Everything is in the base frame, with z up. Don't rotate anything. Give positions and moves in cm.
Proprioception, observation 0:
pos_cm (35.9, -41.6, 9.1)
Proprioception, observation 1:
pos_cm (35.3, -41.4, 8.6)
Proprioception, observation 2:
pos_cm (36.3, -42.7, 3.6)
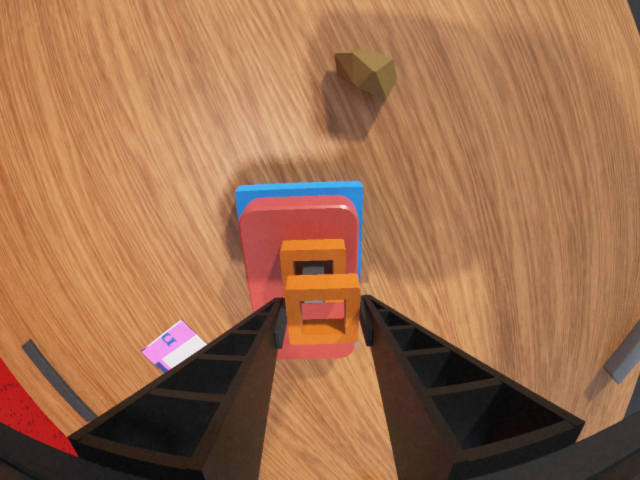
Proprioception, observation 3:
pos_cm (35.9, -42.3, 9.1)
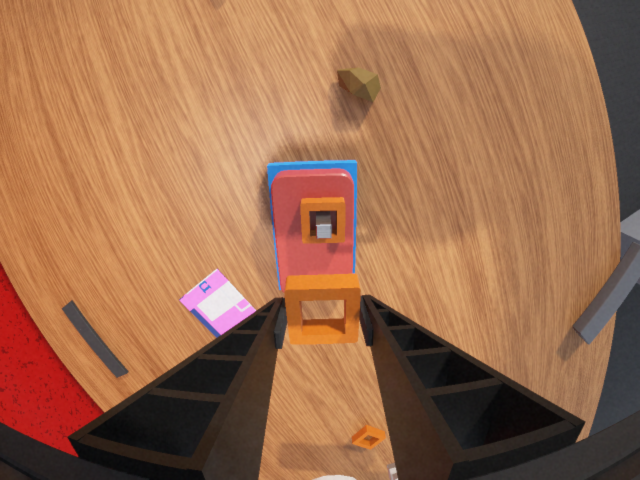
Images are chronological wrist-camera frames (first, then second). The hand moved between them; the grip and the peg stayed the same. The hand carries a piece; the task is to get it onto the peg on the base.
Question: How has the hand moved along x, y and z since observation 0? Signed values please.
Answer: (0.0, -0.7, 0.0)
